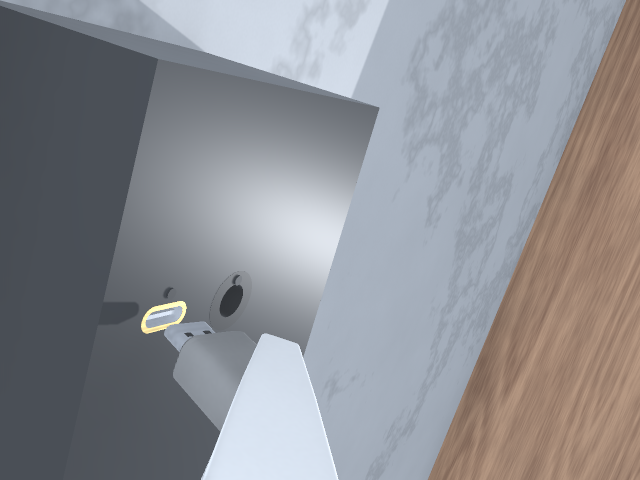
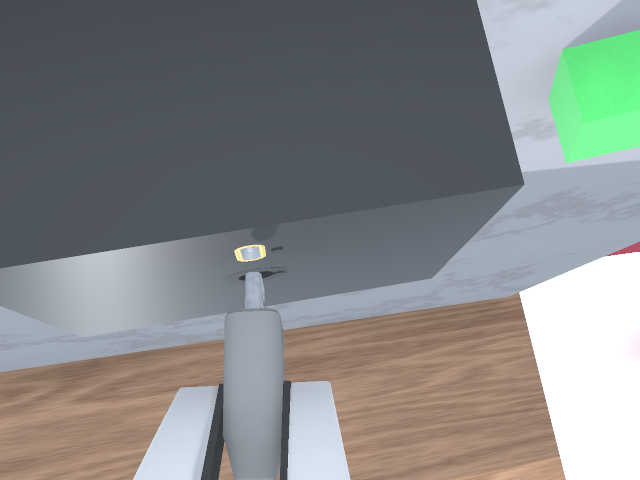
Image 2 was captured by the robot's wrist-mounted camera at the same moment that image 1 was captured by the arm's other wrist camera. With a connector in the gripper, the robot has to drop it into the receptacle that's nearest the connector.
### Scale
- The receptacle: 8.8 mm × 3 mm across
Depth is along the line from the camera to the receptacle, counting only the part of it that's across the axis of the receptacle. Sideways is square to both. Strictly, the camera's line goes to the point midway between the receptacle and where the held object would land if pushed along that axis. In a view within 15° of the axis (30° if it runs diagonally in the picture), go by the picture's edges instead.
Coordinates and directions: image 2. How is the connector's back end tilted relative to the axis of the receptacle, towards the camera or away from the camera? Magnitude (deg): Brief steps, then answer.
If it were straight, the connector would be seen about 79° from end-on
It's seen about 66° from end-on
Its back end leans 79 - 66 = 13° towards the camera, so its leading end points away from the camera
=> 13° towards
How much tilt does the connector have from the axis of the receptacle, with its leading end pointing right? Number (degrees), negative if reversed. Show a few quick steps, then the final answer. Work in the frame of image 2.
Leading end at (255, 281)
20 mm back along its center line: (255, 406)
If it were straight, that would be at (274, 408)
The difference has a component of 18.6 px left
At about 6.75 px/mm, that's 18.6 / 6.75 = 2.8 mm
Its back end leans asin(2.8 / 20) = 8° that way, so its leading end points right
=> 8
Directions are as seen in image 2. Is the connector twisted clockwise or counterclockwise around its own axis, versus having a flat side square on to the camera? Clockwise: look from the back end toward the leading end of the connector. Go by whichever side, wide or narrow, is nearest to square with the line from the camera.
counterclockwise
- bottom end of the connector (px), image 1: (184, 328)
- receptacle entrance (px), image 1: (164, 316)
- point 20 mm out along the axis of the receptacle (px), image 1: (258, 369)
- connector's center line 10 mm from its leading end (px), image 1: (219, 364)
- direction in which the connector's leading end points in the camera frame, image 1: [-0.64, -0.48, 0.59]
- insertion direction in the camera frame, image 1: [-0.82, -0.36, 0.45]
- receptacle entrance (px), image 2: (250, 253)
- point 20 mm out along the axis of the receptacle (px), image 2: (270, 378)
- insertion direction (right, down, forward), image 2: [-0.17, -0.95, 0.24]
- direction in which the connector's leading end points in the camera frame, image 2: [-0.04, -0.89, 0.46]
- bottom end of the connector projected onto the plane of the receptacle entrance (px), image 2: (250, 253)
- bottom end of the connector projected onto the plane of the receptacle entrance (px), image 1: (164, 316)
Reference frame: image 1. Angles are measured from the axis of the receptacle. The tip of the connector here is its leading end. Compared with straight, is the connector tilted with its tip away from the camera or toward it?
It's tilted with its tip away from the camera.
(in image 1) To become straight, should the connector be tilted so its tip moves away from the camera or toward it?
It should be tilted so its tip moves toward the camera.
